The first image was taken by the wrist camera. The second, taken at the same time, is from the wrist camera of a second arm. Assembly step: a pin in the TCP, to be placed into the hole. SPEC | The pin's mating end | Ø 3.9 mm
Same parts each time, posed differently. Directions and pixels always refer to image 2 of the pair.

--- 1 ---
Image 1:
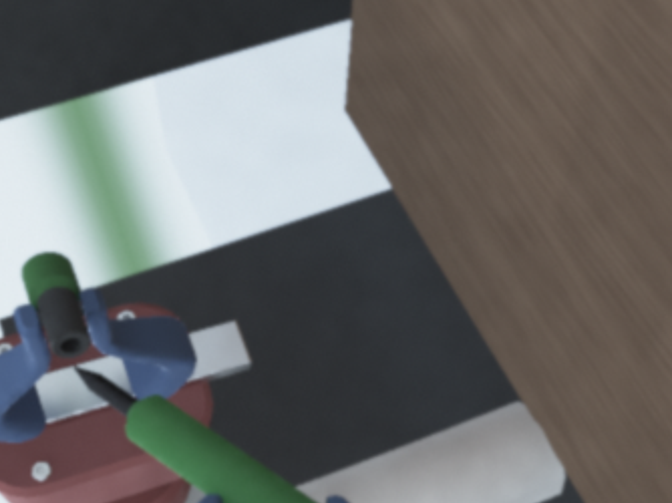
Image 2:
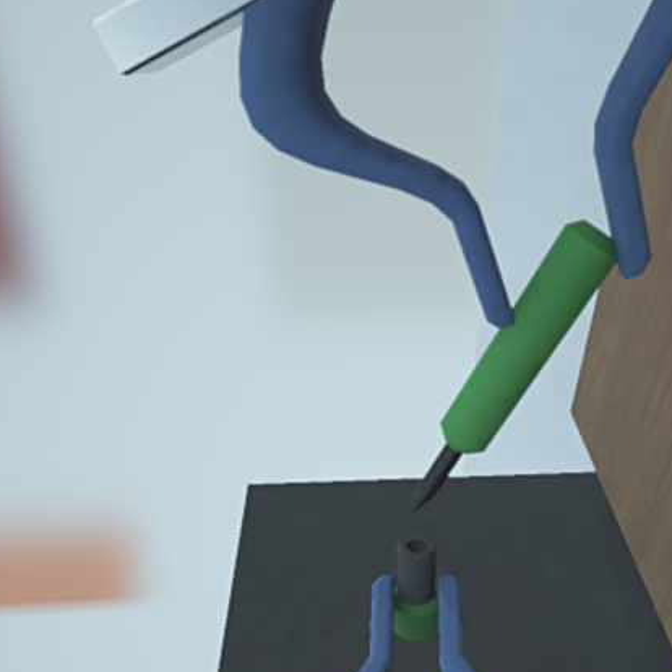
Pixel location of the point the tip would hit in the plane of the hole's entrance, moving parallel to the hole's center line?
x=412, y=540

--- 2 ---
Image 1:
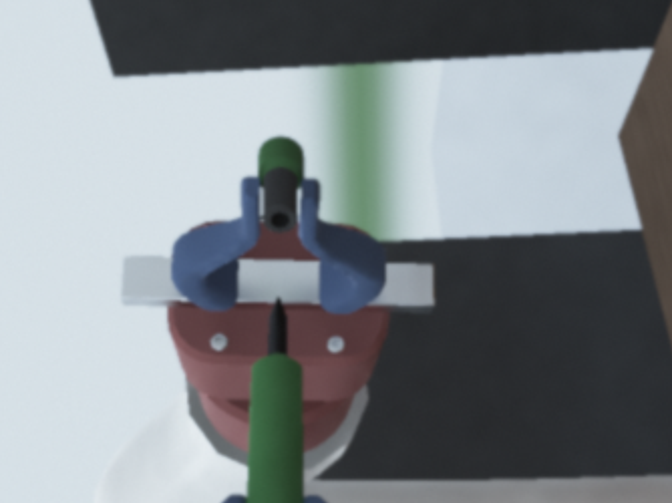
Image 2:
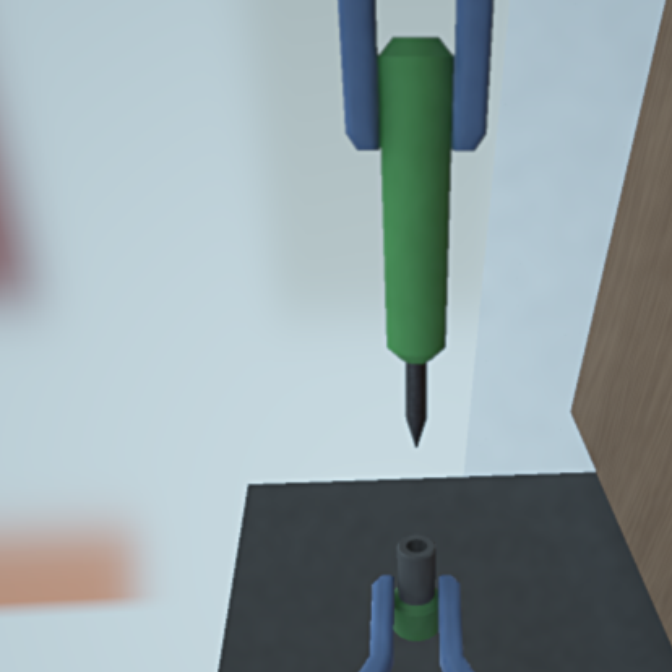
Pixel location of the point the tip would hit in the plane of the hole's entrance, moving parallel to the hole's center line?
x=416, y=545

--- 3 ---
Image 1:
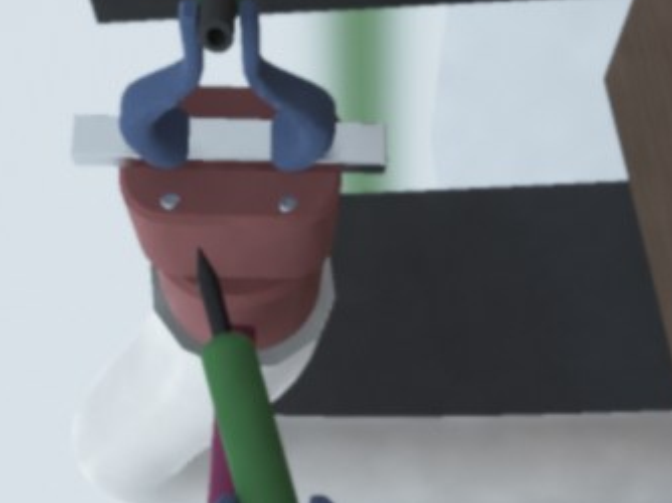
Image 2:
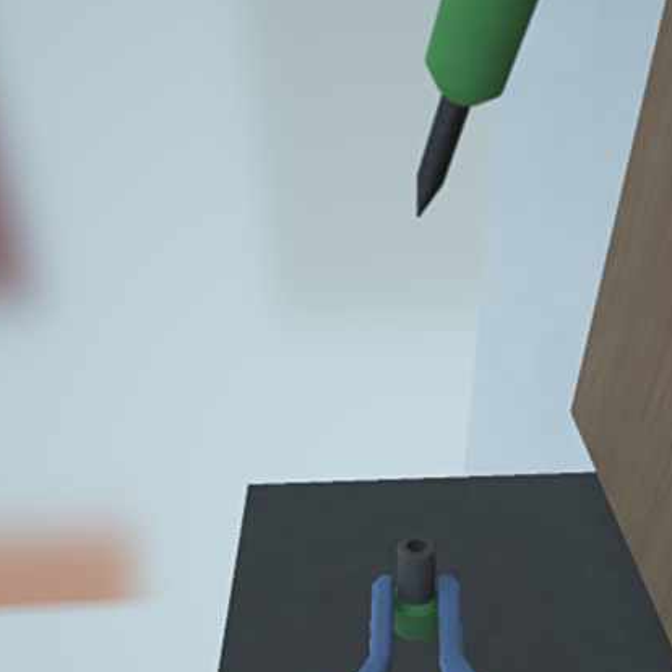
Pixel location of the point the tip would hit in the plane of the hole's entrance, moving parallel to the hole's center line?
x=417, y=553

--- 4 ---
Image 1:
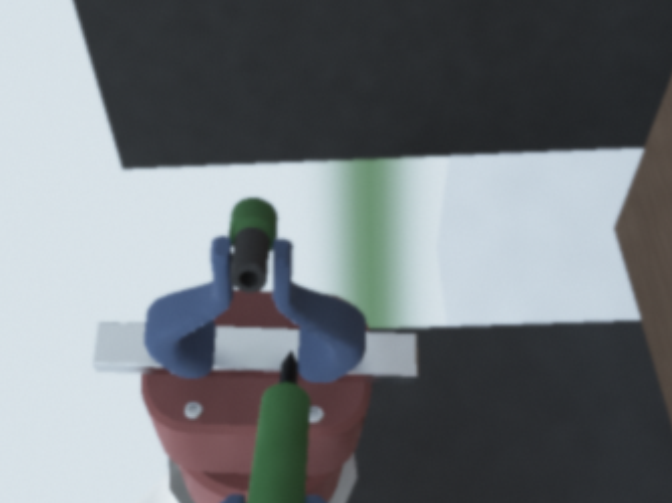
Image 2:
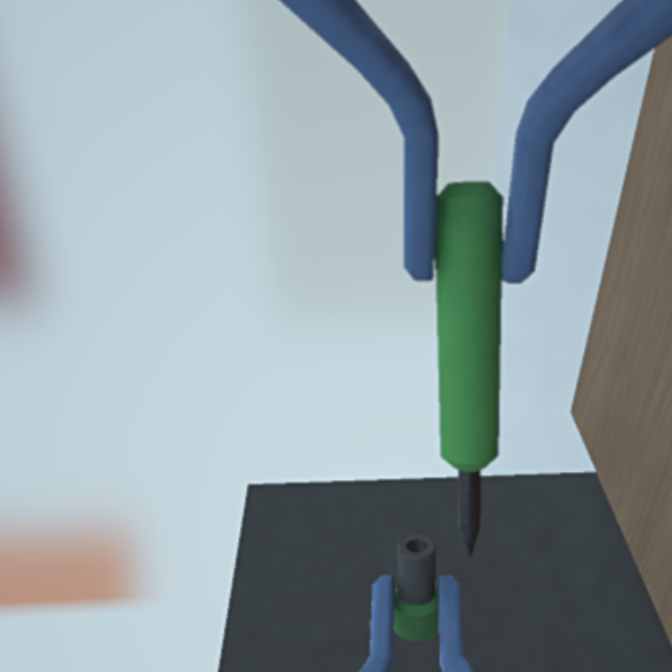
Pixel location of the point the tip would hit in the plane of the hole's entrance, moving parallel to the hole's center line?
x=467, y=589

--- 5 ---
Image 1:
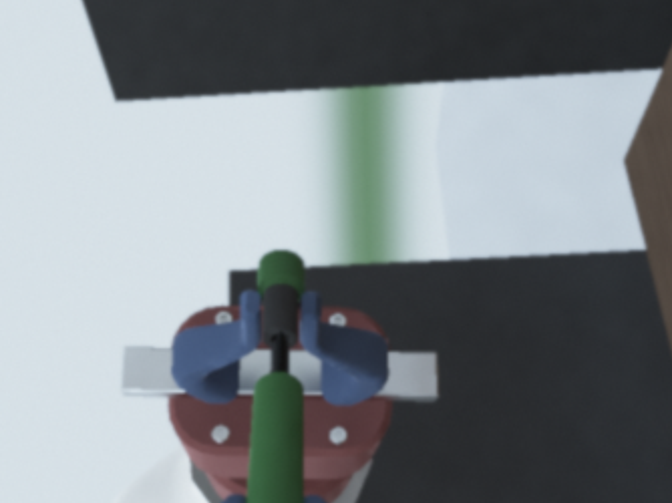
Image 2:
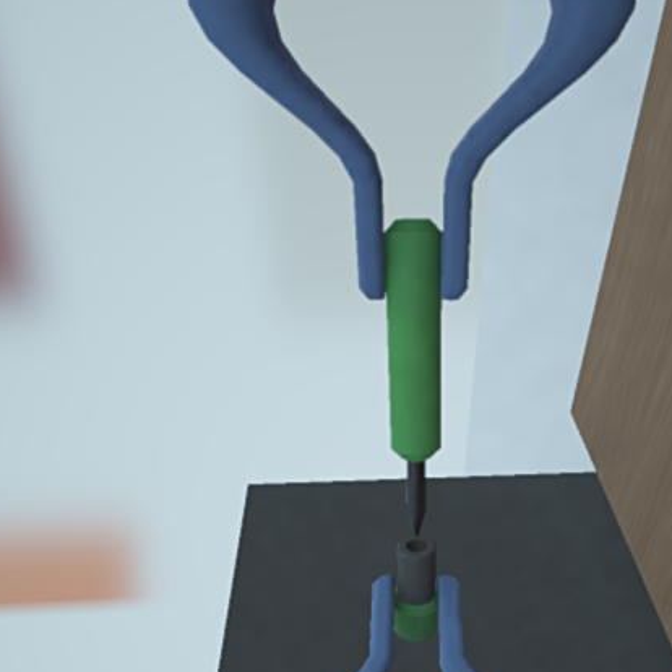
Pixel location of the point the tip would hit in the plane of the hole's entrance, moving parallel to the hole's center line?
x=417, y=536

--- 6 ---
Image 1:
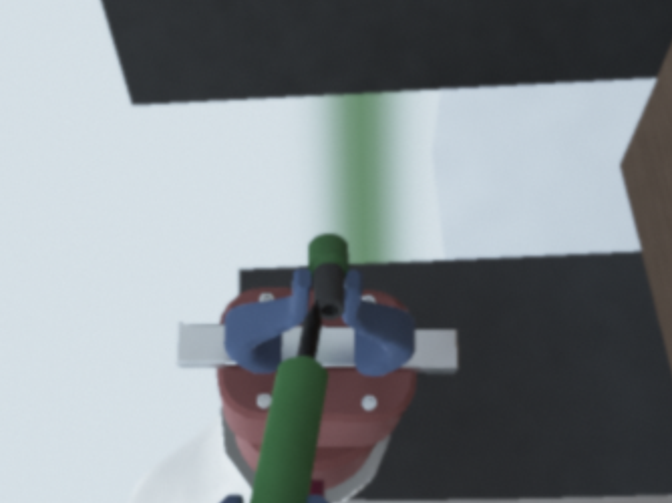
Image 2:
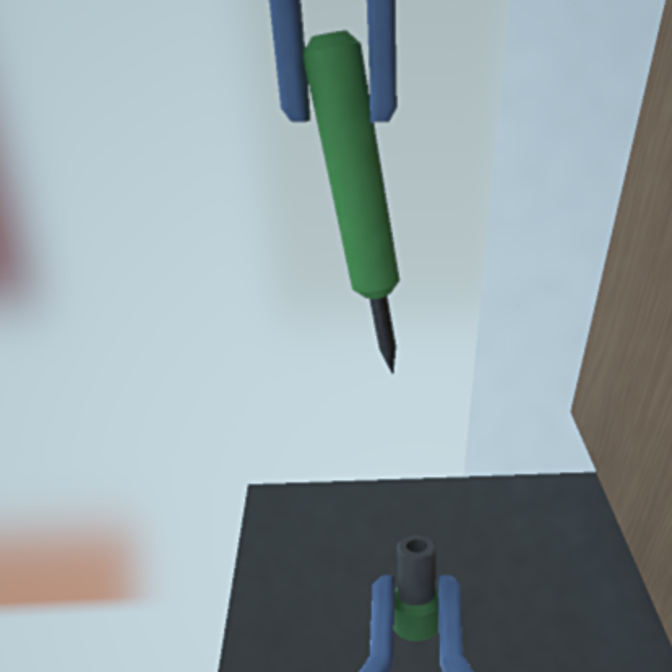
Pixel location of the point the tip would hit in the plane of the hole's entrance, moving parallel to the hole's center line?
x=395, y=469
